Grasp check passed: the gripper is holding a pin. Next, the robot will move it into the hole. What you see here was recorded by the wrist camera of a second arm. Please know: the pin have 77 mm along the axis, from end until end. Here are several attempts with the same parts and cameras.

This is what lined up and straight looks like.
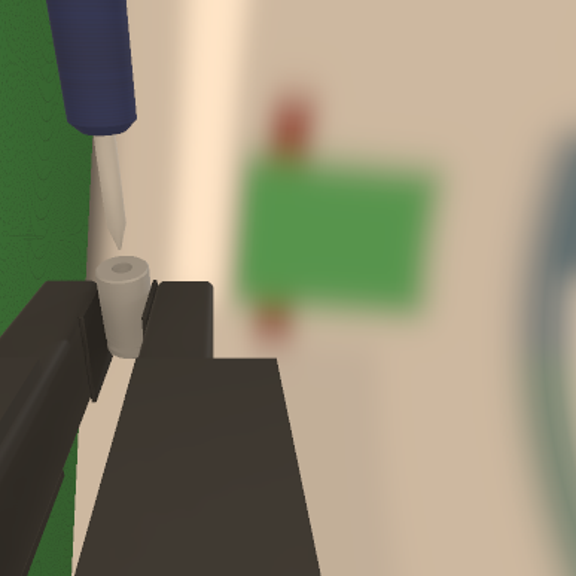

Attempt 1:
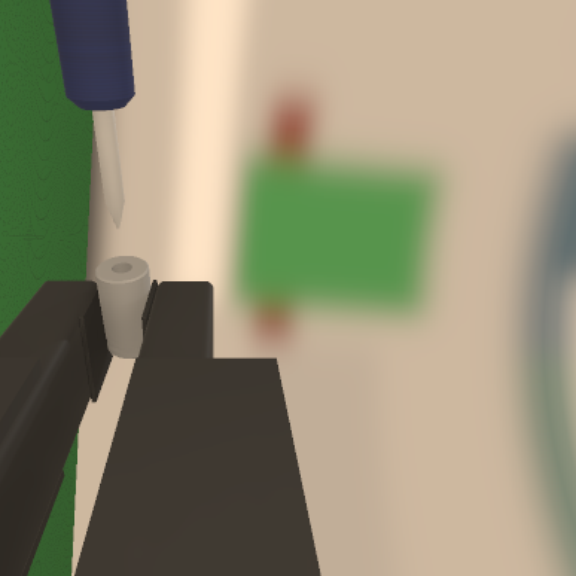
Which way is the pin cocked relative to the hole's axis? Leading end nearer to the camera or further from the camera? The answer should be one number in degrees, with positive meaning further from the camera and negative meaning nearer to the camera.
0

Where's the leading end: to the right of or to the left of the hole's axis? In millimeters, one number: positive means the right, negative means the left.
0.3
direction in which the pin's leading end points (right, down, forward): [-0.01, 0.84, 0.54]

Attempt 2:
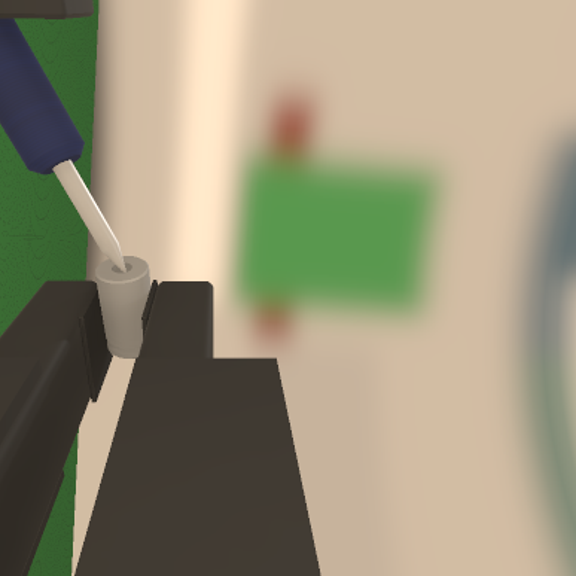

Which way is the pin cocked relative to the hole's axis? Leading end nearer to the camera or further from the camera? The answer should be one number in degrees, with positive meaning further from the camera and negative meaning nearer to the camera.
-26

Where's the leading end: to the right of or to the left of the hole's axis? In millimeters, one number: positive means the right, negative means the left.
0.5
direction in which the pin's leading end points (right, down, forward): [0.46, 0.86, 0.20]
